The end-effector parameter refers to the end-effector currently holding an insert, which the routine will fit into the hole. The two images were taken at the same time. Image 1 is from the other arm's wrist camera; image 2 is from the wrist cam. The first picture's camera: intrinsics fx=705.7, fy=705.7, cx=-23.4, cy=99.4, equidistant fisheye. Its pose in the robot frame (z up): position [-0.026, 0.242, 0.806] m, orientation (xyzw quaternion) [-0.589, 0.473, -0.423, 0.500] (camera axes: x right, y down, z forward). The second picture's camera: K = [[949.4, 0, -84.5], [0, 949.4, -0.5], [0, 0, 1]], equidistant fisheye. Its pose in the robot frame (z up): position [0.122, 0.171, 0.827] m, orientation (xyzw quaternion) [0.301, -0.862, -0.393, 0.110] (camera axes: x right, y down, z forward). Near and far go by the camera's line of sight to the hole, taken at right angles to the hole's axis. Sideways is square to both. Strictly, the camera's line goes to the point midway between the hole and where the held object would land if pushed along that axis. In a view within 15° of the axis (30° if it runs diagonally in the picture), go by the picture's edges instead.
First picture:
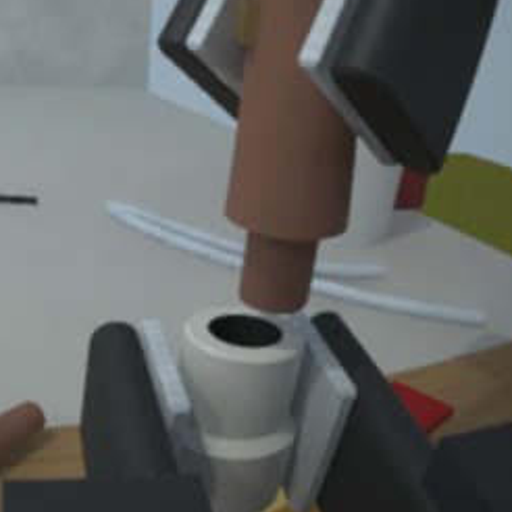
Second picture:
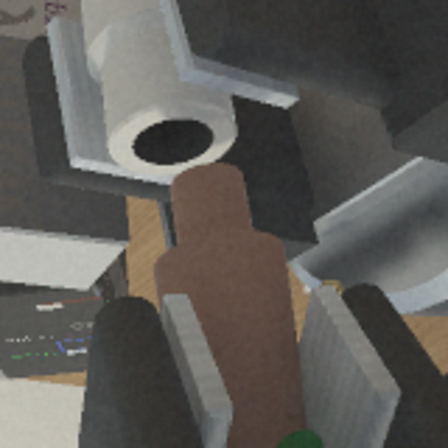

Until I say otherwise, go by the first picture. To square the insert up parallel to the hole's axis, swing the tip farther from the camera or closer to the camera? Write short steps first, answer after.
If it were straight, the insert would be seen about 68° from end-on
It's seen about 66° from end-on
Its back end leans 68 - 66 = 2° closer to the camera, so its tip points farther from the camera
Answer: Closer
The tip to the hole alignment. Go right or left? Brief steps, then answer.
Tip at (272, 299), hole at (245, 330)
Gap along the axis ≈ 5.1 mm
Pushed straight in, it lands at (265, 339)
Its miss has a component of 21.0 px right
Scale that way ≈ 8.41 px/mm
Offset = 21.0 / 8.41 = 2.5 mm
Answer: Left
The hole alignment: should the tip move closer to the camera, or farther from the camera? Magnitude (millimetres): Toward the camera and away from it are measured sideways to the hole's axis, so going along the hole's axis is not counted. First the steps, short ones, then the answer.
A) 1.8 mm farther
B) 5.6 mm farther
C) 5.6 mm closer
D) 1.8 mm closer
The first picture: tip at (272, 299), hole at (245, 330)
The second picture: tip at (206, 181), hole at (173, 142)
Let g be the gap along the axis, d the offset away from the first picture's camera, and s the offset to the right in the first picture
s ≈ 2.5 mm
In the first picture it looks 3.9 mm out along the axis: 0.91 g + 0.42 d - 0.01 s = 3.9
In the second picture it looks 4.7 mm out along the axis: 0.84 g - 0.51 d - 0.2 s = 4.7
Solving: g = 5.1 mm, d = -1.8 mm
Answer: A
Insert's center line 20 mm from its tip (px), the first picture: (298, 123)
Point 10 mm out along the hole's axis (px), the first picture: (258, 250)
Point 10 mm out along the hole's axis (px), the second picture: (184, 221)
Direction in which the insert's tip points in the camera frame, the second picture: [0.02, -0.75, 0.66]
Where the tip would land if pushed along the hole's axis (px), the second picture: (199, 142)
